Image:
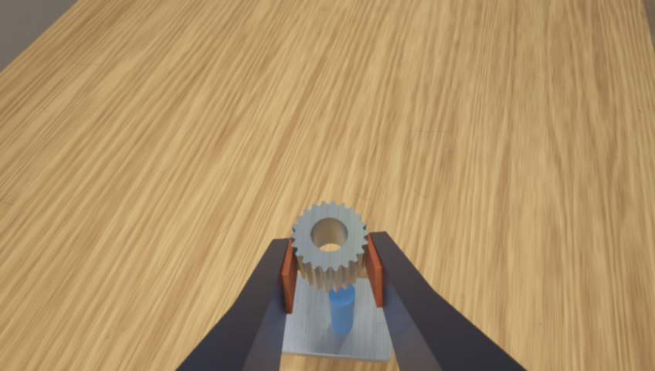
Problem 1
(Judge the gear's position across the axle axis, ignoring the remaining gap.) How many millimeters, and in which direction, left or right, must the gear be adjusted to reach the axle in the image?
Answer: 4.2 mm, right
